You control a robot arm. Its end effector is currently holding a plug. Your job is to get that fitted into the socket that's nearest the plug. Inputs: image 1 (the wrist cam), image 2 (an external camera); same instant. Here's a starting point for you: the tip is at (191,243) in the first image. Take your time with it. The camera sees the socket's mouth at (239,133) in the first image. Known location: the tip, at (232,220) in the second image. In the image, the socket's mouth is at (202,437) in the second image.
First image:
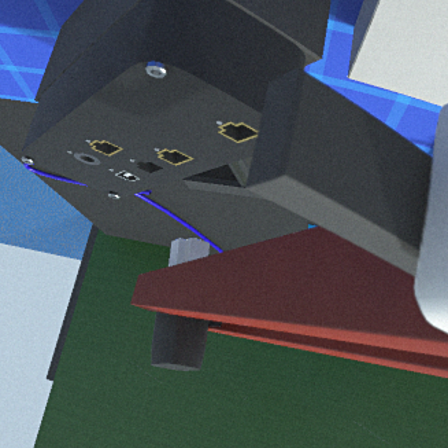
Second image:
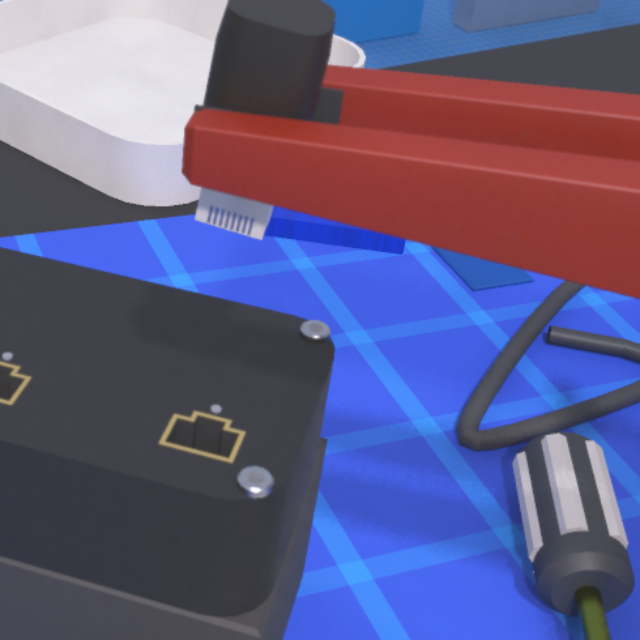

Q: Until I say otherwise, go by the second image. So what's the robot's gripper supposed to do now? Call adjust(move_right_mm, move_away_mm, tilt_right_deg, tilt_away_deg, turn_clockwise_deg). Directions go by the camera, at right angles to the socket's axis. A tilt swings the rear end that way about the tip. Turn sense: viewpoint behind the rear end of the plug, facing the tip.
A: adjust(-1.7, -7.3, -6, 7, 3)
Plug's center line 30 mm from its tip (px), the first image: (179,339)
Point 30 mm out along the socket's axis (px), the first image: (219,215)
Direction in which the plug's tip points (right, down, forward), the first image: [0.16, -0.97, 0.20]
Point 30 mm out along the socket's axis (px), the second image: (214,304)
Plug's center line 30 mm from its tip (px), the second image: (270,60)
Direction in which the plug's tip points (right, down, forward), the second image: [-0.17, 0.71, 0.69]
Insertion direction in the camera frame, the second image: [-0.07, 0.80, 0.60]
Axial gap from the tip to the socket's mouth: 42 mm
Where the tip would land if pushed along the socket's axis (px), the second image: (213,413)
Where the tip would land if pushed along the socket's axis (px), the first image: (221,123)

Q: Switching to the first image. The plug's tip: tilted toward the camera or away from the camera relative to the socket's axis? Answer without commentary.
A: Away

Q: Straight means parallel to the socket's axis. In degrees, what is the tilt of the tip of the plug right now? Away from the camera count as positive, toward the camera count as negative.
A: +4°
